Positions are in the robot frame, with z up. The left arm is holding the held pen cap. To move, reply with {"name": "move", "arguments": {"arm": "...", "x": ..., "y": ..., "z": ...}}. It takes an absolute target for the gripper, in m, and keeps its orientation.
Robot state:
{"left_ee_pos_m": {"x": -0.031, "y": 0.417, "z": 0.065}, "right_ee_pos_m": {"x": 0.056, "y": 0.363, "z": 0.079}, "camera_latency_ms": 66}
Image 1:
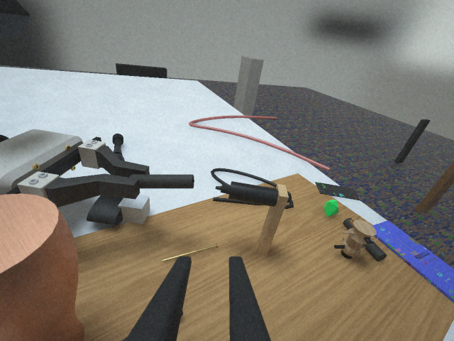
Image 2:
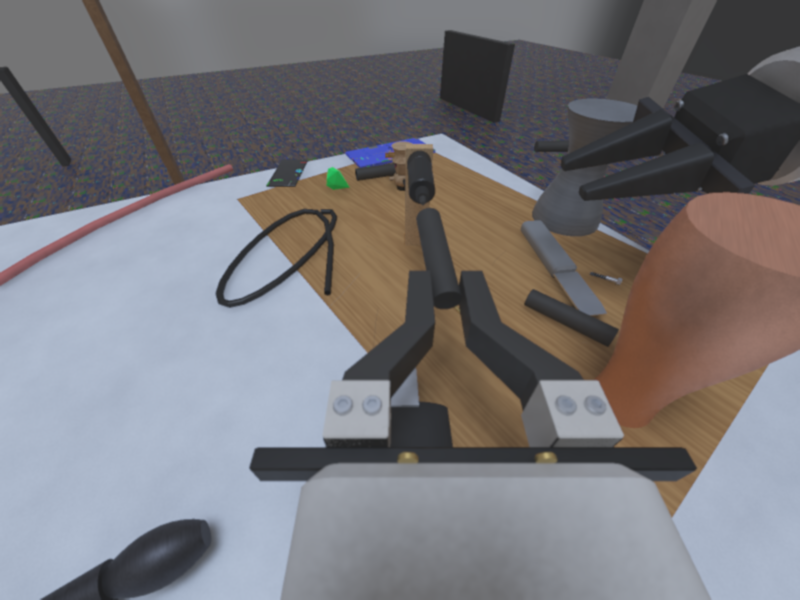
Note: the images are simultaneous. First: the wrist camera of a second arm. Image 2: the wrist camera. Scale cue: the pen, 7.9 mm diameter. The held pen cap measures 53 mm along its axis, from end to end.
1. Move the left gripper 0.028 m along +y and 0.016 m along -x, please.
{"name": "move", "arguments": {"arm": "left", "x": -0.047, "y": 0.445, "z": 0.065}}
